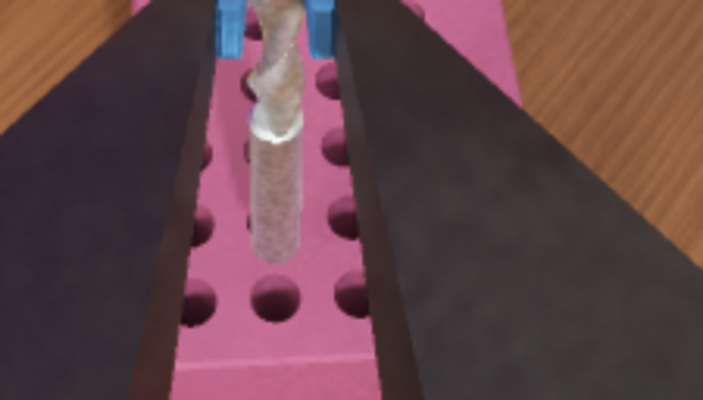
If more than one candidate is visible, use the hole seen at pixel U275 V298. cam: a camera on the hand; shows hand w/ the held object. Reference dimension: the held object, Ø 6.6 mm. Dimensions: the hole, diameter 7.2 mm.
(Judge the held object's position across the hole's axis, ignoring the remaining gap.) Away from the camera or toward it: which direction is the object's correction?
Toward the camera.
